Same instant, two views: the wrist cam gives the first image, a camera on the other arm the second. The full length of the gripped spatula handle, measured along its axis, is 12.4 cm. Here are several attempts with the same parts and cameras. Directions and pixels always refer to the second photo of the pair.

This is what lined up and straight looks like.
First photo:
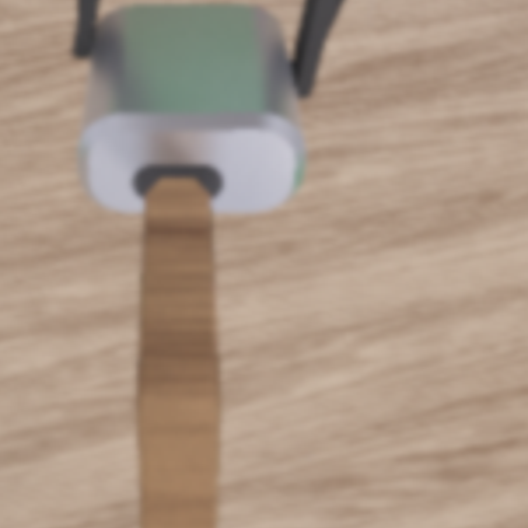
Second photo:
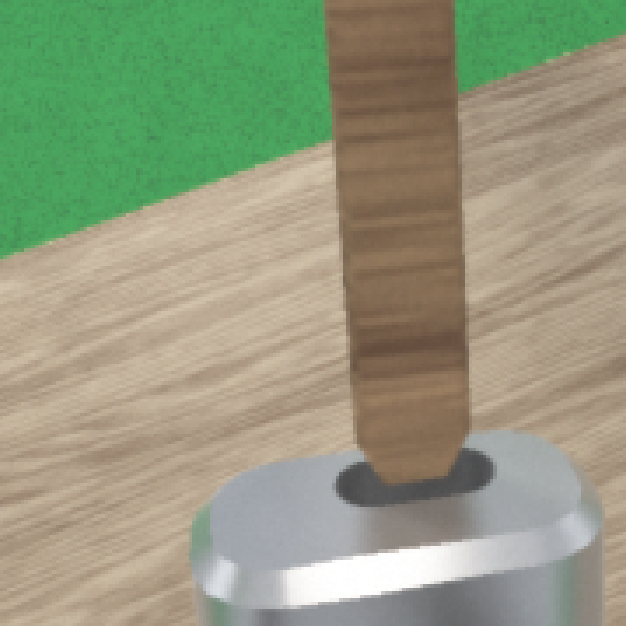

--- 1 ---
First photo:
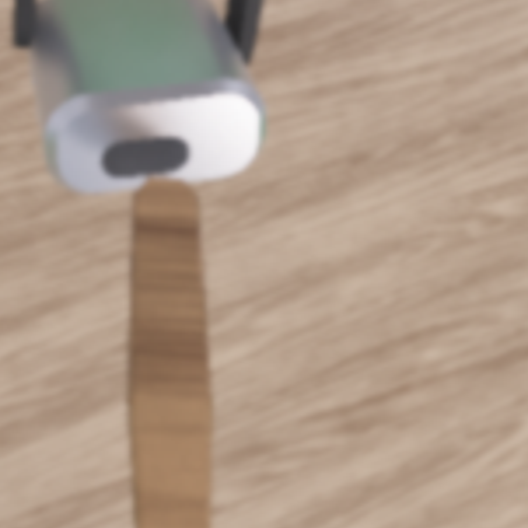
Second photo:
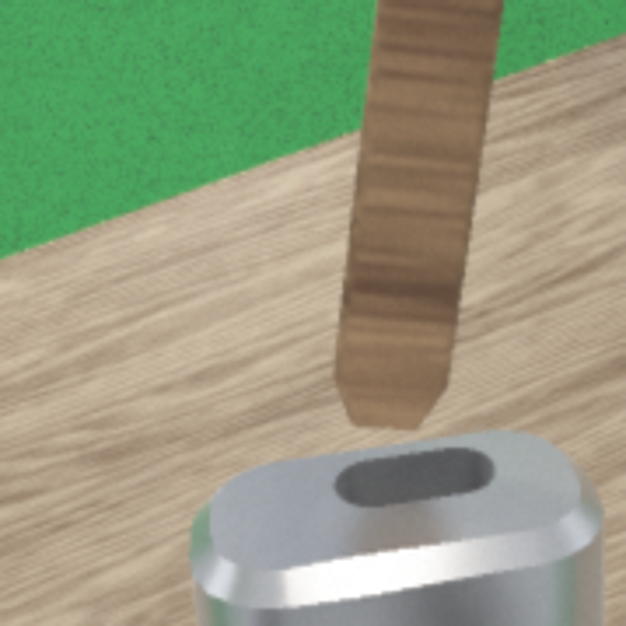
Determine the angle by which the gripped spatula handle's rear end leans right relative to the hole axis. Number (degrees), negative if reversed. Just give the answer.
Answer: +10.2
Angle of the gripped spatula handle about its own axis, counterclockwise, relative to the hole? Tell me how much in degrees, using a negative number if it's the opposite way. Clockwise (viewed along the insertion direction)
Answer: -5.0
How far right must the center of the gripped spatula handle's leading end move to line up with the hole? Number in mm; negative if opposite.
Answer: +2.3
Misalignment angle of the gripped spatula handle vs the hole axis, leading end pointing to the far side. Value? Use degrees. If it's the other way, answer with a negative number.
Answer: -1.7
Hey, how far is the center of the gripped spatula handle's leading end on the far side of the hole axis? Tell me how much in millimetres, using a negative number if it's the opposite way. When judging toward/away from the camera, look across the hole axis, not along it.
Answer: +1.5
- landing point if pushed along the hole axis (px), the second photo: (387, 468)
